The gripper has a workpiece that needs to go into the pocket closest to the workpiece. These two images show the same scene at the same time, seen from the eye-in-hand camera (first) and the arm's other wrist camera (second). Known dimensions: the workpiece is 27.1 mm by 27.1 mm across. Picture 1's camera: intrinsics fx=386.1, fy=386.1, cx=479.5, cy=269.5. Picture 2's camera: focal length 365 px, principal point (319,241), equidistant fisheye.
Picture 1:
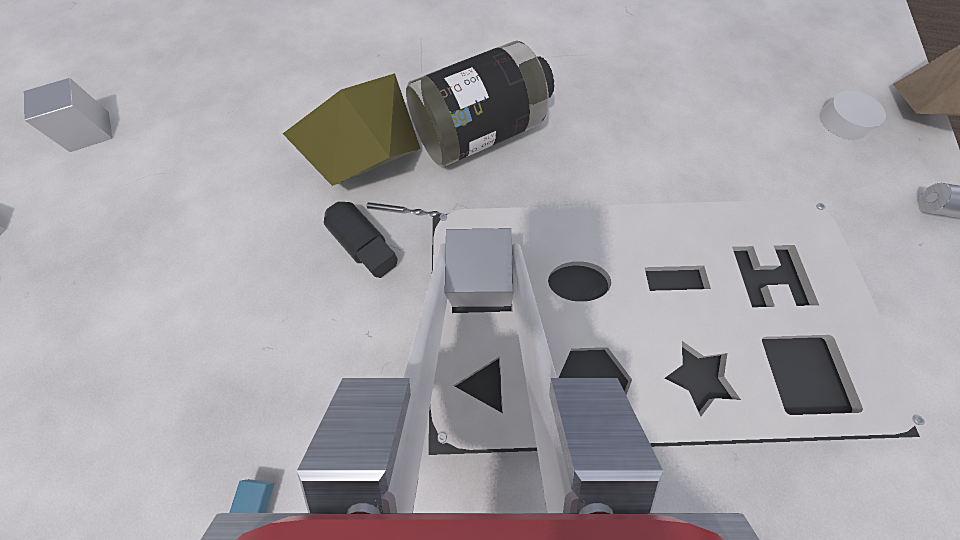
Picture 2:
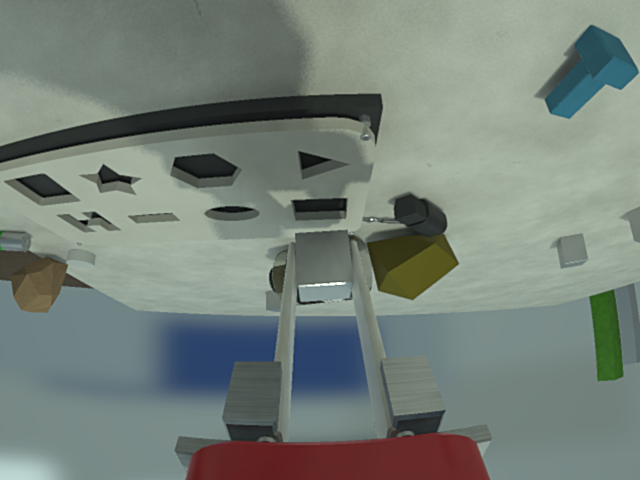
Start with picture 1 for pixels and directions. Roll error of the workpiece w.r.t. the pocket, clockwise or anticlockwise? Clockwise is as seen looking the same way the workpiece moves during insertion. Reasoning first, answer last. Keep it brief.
Across its leading end, its midline runs from (452,278) to (510,278)
Matched to the pocket, that would run from (452,279) to (510,277)
So it's rolled about 2° clockwise
Final answer: clockwise
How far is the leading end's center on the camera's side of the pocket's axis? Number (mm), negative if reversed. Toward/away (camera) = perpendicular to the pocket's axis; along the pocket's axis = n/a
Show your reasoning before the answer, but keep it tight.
Picture 1: leading end at (481,278), pocket at (481,284)
Picture 2: leading end at (321,242), pocket at (320,210)
Let g be the gap along the axis, d the offset away from picture 1's camera, and s the offset to the right in picture 1
s ≈ 0.0 mm
In picture 1 it looks 2.7 mm out along the axis: 0.37 g + 0.93 d = 2.7
In picture 2 it looks 17.6 mm out along the axis: 0.92 g + 0.39 d - 0.01 s = 17.6
Solving: g = 21.5 mm, d = -5.7 mm
Final answer: +5.7
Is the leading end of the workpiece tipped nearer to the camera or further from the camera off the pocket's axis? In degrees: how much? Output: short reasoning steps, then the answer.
If it were straight, the workpiece would be seen about 22° from end-on
It's seen about 15° from end-on
Its rear end leans 22 - 15 = 7° nearer to the camera, so its leading end points further from the camera
Final answer: further, 7°
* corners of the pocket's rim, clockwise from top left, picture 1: (451,258), (508,256), (512,311), (452,313)
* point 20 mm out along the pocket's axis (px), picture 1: (481,268)
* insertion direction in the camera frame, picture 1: [0.00, 0.40, 0.92]
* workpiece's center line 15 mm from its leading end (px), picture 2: (323,267)
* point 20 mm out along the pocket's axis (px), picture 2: (321,242)
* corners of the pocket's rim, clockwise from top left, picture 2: (290,199), (348,197), (346,218), (295,220)
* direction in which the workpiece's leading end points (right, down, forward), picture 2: [-0.07, -0.90, 0.43]
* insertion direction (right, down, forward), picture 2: [-0.03, -0.95, 0.31]
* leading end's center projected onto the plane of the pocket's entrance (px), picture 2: (320,206)
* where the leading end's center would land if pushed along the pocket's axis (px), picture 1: (481,294)
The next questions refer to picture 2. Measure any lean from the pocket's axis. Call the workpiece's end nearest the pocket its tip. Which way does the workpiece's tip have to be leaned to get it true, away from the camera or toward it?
Toward
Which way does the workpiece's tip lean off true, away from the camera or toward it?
Away
